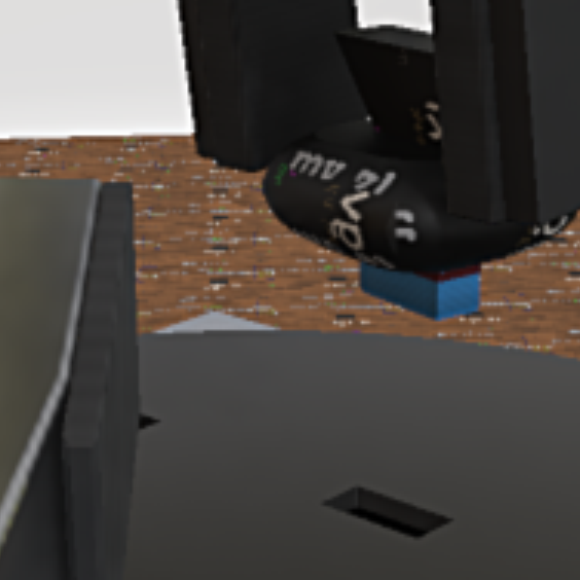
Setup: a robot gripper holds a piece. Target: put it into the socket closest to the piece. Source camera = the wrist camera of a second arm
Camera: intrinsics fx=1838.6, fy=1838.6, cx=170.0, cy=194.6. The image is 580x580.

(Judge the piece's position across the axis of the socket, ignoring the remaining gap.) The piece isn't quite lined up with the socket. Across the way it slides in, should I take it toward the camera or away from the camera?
toward

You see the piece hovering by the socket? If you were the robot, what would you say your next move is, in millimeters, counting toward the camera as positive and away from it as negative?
+4.4 mm

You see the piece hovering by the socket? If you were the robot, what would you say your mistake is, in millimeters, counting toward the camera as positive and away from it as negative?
-4.4 mm

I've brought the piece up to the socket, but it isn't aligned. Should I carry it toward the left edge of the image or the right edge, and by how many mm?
The left edge, 4.2 mm
